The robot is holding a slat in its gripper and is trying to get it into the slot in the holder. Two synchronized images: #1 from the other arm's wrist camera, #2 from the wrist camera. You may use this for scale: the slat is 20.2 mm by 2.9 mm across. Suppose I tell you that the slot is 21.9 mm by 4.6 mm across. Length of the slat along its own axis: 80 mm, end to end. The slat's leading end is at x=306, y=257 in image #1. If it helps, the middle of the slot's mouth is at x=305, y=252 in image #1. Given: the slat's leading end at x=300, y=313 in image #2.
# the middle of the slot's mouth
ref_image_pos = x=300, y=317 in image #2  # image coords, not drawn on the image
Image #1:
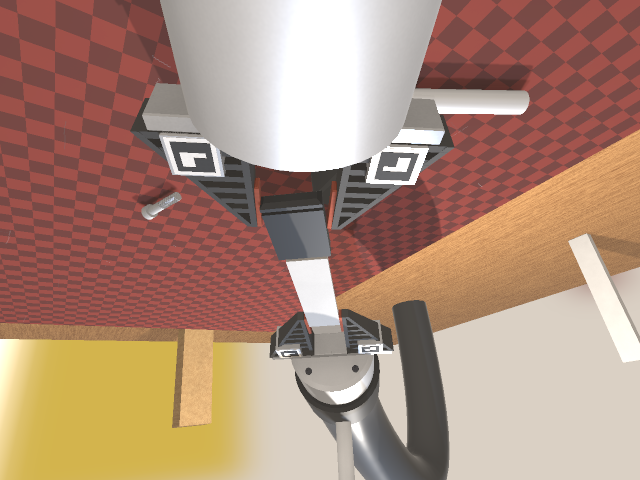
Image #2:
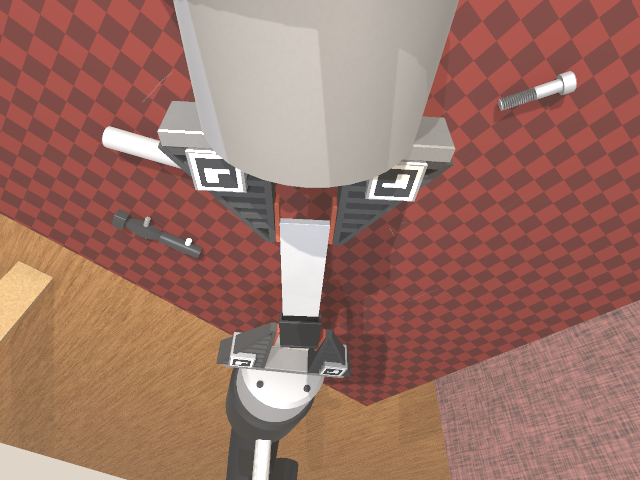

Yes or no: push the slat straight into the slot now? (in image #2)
Yes. It's lined up and straight, so slide it straight in.
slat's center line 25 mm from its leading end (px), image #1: x=313, y=283
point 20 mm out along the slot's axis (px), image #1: x=310, y=273
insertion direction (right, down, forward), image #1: [-0.12, -0.58, -0.80]
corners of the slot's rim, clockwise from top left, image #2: x=281, y=313, x=319, y=314, x=319, y=321, x=281, y=320
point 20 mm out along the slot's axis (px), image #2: x=301, y=300
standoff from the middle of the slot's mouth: 5 mm
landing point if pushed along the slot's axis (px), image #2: x=300, y=317
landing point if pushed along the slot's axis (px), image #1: x=305, y=252
